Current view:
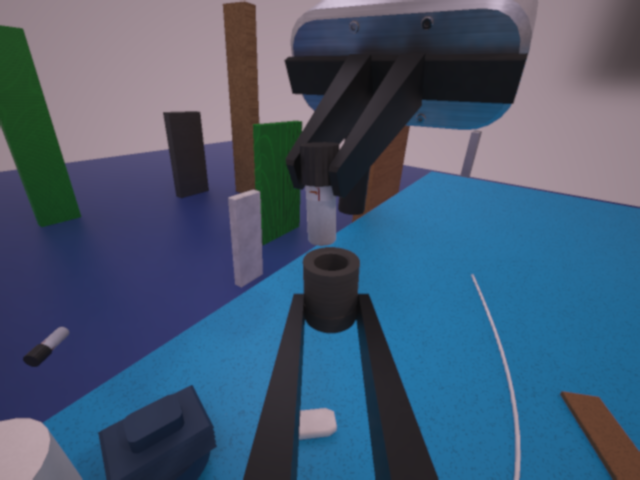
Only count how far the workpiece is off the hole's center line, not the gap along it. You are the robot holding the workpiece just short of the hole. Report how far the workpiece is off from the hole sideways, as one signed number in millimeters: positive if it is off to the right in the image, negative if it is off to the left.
-3.5 mm
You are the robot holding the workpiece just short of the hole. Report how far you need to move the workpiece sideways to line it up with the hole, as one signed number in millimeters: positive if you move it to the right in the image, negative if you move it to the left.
+3.5 mm
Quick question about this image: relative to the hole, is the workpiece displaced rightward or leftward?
It's displaced leftward.
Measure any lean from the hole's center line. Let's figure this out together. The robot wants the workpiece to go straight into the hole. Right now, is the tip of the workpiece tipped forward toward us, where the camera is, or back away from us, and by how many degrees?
Forward toward us, 3.4 degrees.
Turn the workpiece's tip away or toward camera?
away
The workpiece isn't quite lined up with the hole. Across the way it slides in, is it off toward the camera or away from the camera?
away
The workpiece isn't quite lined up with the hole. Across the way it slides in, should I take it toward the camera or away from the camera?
toward
